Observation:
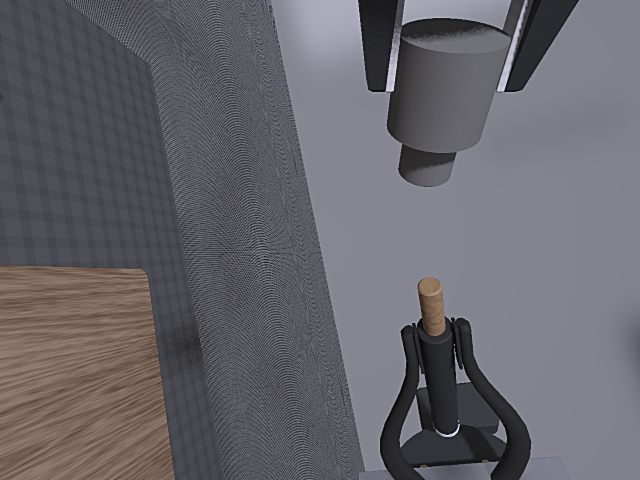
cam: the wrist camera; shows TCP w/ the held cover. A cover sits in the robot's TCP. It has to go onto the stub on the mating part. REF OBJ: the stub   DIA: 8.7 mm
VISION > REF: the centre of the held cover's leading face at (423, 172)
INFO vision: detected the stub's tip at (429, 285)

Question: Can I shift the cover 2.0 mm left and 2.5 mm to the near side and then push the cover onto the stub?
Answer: Not yet. That move goes the wrong way. Swing the cover's tail end 15° left, pivoting on its leading end. Shift the cover 2.0 mm left and 2.5 mm to the far side. Then push it straight on.
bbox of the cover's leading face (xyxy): [398, 158, 450, 187]
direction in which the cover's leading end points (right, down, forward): [0.00, 0.71, 0.70]
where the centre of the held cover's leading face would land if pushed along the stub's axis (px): (435, 290)
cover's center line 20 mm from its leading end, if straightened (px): (416, 102)
